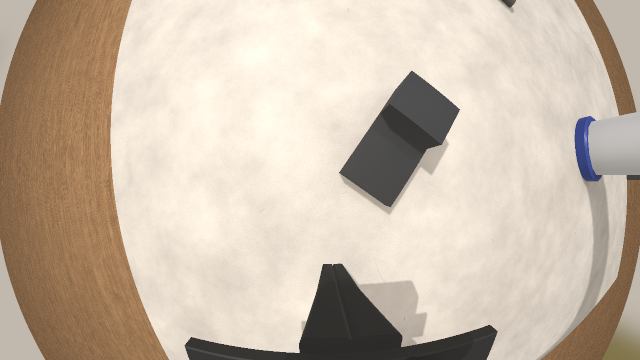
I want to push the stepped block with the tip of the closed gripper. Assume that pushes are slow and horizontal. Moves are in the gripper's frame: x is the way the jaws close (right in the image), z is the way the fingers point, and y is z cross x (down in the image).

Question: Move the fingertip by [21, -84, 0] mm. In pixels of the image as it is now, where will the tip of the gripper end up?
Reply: [364, 148]

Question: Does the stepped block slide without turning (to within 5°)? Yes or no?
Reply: No
